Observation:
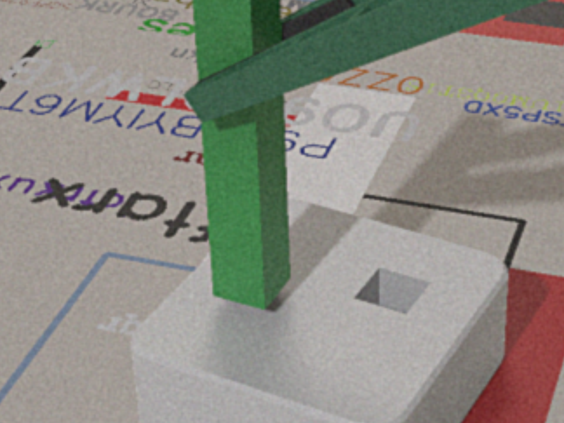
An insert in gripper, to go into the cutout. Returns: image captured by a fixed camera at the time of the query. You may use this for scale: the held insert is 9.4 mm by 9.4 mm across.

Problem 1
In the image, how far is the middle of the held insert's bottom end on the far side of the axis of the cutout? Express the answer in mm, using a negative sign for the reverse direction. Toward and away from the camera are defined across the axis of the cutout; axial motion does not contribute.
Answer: -1.8
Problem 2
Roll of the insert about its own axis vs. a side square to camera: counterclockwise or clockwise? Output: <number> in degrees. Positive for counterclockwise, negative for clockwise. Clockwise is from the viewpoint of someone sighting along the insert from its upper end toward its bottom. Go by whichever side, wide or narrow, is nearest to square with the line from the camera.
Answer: -29
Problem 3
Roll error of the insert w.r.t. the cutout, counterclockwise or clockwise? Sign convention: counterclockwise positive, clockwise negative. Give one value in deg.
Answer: 3
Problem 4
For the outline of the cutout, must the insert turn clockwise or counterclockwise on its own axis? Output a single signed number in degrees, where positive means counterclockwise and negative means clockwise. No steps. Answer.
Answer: -3
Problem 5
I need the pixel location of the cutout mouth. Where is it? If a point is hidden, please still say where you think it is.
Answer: (392, 290)
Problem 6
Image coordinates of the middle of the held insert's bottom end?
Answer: (252, 287)
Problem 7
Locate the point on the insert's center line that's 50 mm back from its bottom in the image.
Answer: (237, 9)
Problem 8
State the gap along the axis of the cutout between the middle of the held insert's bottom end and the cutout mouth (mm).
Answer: 2.7 mm
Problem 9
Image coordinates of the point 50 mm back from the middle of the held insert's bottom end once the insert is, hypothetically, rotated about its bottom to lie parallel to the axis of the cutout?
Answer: (237, 9)
